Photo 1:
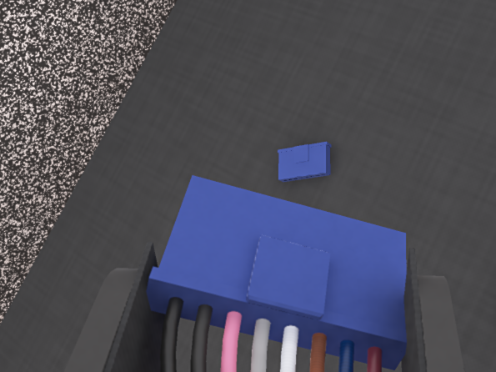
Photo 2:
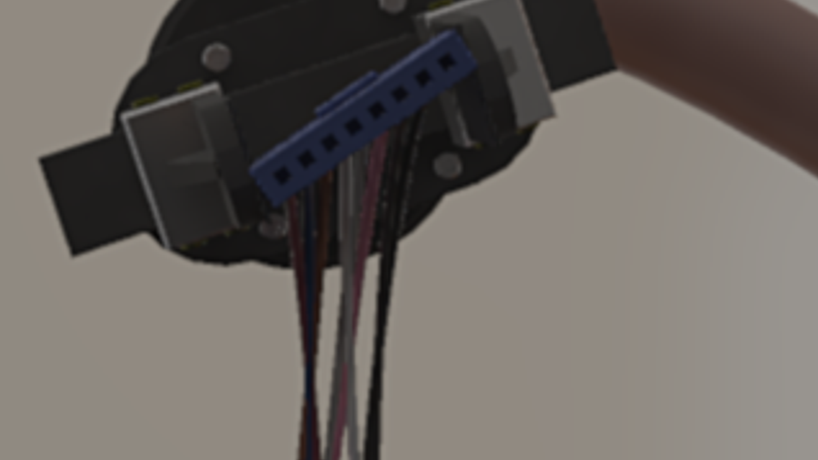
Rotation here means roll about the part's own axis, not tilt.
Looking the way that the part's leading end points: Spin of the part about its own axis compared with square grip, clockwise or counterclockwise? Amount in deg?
16° clockwise
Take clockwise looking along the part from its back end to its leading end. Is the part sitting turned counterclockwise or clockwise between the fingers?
clockwise
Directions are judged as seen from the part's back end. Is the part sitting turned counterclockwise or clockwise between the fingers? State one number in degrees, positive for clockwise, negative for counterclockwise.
16
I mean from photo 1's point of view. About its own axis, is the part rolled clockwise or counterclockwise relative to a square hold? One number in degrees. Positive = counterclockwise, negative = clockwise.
-16
